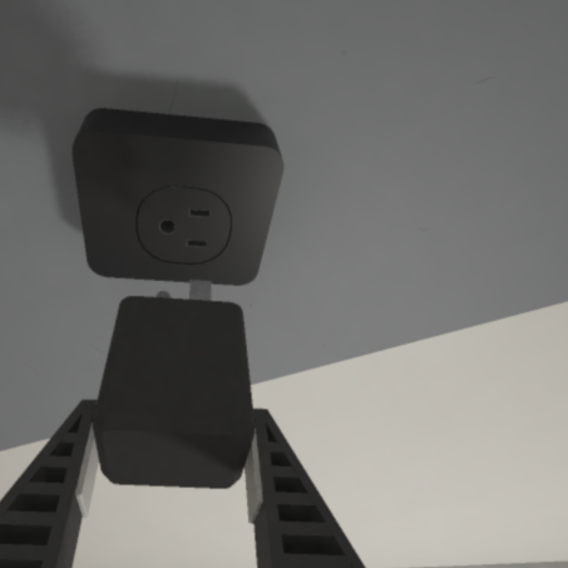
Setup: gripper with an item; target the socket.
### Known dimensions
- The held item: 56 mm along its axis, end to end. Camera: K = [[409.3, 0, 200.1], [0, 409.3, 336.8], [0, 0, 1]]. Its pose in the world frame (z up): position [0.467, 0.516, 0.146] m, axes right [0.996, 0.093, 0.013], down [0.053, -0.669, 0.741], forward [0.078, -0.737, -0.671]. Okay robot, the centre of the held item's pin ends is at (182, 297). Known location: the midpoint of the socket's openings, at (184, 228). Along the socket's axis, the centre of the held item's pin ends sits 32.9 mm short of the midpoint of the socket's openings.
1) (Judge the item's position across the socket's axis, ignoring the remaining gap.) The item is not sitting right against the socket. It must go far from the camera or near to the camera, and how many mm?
Near to the camera, by 3.3 mm.
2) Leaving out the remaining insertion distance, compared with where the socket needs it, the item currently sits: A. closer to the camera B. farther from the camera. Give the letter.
B
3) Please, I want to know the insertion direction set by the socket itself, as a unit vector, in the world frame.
[0.00, 0.00, -1.00]
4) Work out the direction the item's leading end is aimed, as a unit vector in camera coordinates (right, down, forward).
[0.01, -0.70, 0.72]
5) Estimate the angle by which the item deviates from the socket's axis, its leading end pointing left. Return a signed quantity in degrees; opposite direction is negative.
-1
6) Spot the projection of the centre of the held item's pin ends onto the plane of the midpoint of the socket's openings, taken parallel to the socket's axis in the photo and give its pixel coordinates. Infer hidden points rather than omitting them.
(183, 236)
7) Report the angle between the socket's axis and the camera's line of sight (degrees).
33 degrees
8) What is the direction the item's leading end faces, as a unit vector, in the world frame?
[0.02, -0.06, -1.00]
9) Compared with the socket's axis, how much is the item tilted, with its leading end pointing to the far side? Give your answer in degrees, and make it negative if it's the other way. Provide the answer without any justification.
4
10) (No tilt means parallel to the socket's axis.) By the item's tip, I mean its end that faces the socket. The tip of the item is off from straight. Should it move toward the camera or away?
toward
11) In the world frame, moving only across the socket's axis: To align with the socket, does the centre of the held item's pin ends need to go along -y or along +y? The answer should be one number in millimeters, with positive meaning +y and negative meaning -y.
3.3
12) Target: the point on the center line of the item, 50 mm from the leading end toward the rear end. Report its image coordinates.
(173, 437)
